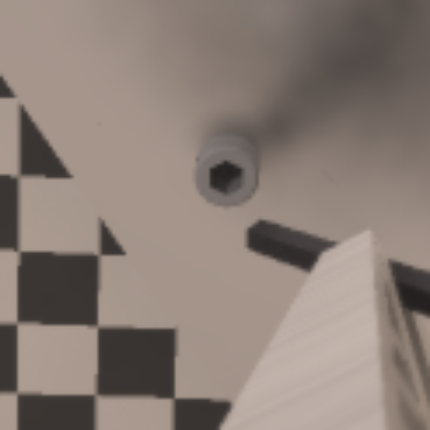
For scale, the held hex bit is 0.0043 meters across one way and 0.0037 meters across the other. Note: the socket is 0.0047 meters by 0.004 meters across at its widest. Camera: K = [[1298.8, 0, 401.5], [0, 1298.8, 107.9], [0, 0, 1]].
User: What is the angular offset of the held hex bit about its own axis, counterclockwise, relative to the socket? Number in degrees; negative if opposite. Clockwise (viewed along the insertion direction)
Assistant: -1
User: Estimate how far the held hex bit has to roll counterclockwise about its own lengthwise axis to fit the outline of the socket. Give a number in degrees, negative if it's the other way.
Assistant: 1
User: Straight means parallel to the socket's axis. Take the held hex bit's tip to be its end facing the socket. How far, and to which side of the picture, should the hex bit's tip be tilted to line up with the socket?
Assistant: 24° to the right
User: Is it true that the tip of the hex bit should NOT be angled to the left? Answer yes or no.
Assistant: yes
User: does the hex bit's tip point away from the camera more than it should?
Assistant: yes
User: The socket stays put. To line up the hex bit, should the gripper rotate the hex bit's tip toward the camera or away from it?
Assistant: Rotate the tip 15° toward the camera.
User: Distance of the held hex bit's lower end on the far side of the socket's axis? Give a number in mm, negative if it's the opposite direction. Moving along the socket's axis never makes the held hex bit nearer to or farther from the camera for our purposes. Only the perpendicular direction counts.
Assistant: 2.7
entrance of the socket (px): [226, 178]
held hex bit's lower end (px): [260, 237]
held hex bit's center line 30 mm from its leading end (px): [390, 281]
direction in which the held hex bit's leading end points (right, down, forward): [-0.50, -0.05, 0.86]
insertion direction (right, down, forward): [-0.09, -0.29, 0.95]
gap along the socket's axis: 11.4 mm
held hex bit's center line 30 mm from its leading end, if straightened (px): [256, 362]
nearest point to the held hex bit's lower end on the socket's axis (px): [222, 212]
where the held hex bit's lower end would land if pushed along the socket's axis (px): [262, 201]
